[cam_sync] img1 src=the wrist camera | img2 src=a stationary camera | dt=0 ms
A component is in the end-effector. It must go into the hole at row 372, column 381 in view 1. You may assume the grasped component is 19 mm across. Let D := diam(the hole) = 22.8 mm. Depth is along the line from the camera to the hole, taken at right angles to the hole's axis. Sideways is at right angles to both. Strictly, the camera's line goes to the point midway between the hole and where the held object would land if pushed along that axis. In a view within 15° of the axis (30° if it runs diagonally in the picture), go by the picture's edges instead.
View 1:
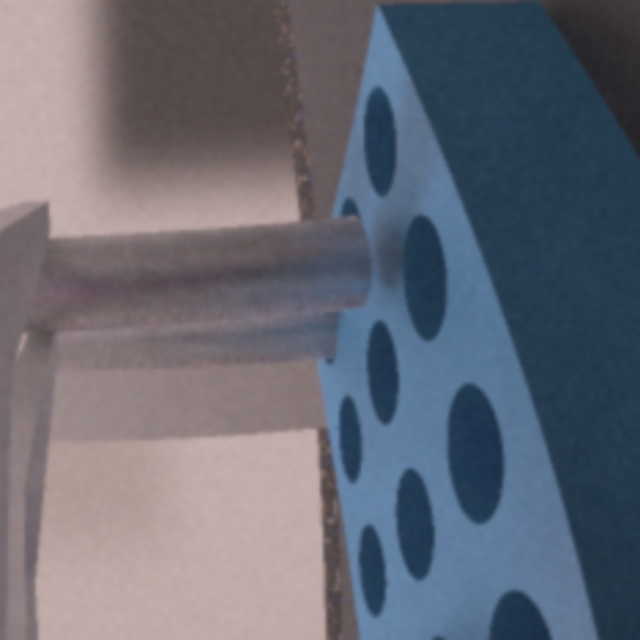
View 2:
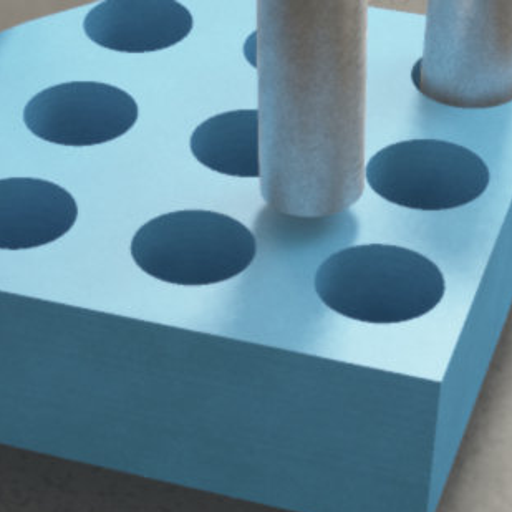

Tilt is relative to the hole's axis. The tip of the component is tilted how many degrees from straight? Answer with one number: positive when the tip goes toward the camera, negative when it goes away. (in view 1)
-2°
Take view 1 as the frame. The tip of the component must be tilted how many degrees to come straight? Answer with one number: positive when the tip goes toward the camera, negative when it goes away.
+2°
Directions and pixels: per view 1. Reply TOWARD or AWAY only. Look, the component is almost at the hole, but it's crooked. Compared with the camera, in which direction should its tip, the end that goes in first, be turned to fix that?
TOWARD
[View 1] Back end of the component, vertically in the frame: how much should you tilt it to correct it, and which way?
2°, up
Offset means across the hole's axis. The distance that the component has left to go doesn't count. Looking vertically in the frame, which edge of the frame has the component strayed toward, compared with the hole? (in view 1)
The top edge
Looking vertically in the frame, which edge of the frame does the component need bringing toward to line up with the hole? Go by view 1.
The bottom edge
